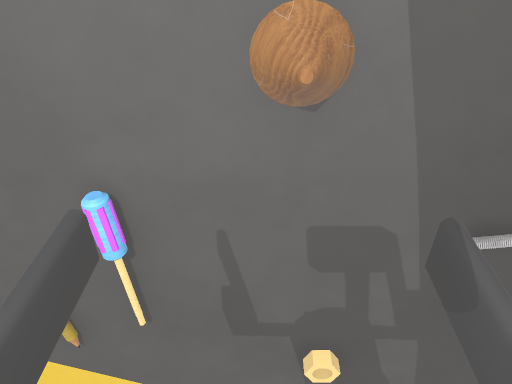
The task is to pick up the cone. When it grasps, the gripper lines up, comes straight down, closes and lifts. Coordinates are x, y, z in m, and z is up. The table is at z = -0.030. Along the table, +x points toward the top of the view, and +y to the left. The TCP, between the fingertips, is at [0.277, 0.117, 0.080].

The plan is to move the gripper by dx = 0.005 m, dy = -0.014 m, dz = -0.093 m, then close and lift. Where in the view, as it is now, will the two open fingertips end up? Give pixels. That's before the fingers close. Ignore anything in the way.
[192, 99] and [395, 102]

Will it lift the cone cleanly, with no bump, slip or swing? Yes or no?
No
